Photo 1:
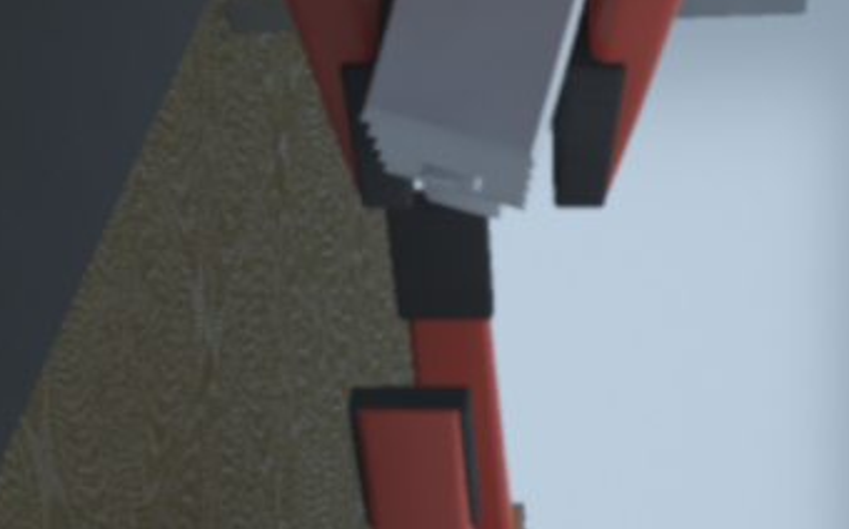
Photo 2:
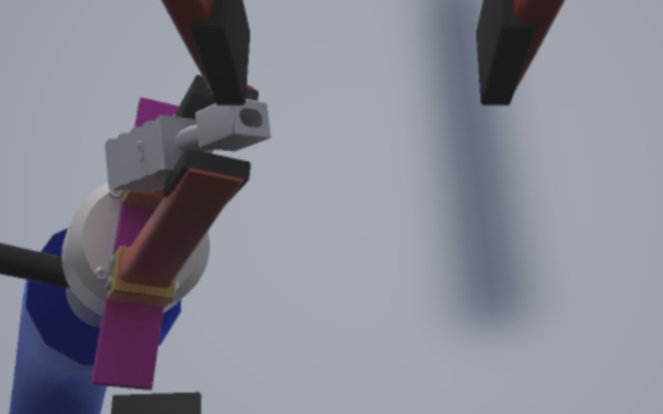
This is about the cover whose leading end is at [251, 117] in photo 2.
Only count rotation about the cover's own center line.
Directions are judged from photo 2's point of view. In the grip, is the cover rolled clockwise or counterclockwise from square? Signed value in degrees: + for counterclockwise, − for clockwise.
16
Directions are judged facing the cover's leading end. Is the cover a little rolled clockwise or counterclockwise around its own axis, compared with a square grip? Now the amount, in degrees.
Counterclockwise, 16°
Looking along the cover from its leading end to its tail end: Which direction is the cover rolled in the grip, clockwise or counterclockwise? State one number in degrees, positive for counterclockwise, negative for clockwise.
16
